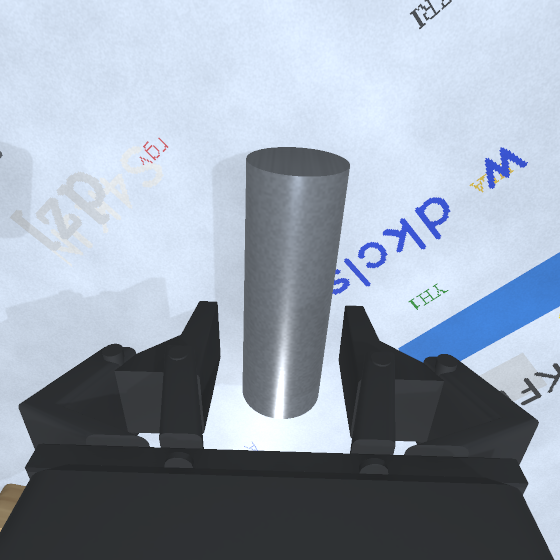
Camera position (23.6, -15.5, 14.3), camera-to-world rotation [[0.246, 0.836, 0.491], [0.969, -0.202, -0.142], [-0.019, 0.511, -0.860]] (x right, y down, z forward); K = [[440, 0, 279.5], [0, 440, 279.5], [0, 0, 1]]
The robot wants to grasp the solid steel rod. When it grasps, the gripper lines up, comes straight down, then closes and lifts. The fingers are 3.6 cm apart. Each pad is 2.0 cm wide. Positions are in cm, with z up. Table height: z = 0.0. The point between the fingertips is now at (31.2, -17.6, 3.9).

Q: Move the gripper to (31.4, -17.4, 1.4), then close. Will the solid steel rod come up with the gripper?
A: Yes

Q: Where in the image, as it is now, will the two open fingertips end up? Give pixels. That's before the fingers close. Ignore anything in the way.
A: (236, 288) and (340, 291)

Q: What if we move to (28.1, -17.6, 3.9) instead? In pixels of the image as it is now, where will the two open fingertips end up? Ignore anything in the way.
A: (181, 235) and (320, 239)

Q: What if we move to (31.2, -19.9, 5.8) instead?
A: (127, 391) and (264, 395)
